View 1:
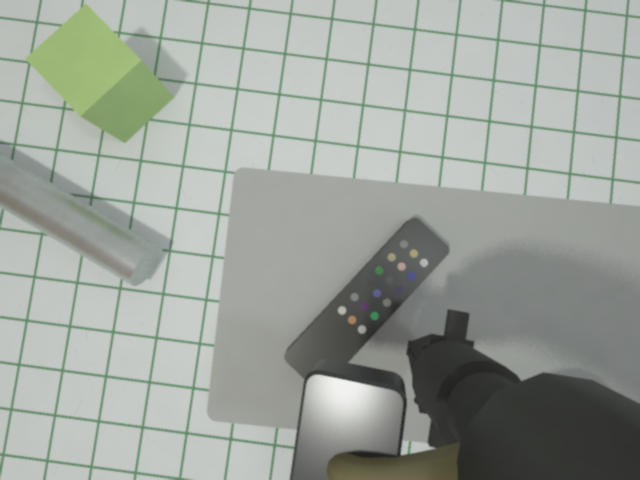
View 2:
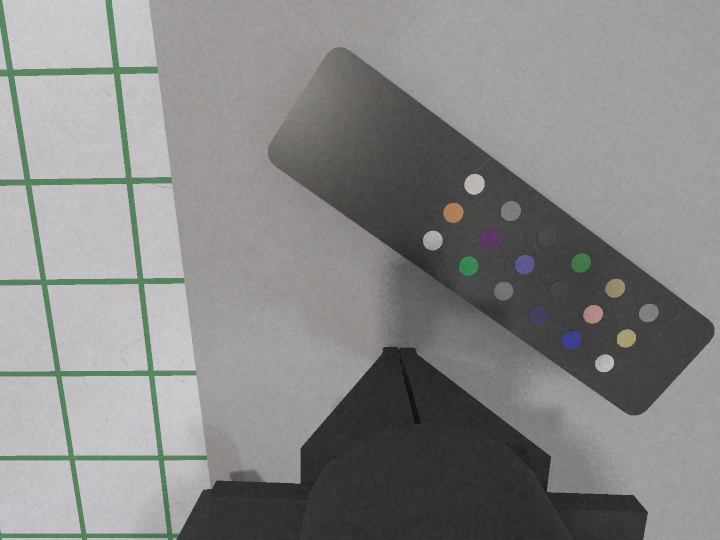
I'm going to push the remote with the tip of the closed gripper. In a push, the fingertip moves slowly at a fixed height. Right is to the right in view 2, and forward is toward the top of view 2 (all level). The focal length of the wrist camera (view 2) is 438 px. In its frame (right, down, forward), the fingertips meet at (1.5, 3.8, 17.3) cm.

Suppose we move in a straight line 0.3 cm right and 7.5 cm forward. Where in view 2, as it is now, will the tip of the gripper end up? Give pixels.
(411, 173)

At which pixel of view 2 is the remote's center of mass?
(491, 241)

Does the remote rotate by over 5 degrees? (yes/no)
yes

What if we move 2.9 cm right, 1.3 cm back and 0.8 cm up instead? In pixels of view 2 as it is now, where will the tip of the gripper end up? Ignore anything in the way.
(476, 410)

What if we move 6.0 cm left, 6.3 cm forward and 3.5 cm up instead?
(201, 213)

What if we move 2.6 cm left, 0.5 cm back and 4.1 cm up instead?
(321, 438)
